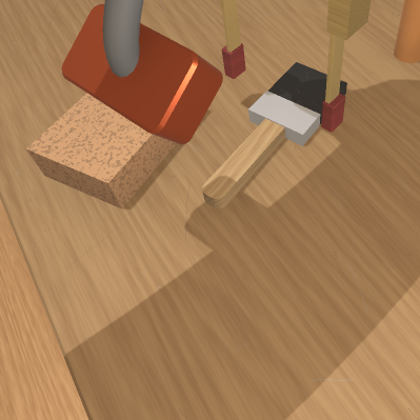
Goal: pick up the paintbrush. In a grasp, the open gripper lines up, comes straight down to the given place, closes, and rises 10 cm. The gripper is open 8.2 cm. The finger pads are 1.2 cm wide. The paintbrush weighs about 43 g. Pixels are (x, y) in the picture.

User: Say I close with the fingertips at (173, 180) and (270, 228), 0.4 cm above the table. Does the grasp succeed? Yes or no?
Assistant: Yes
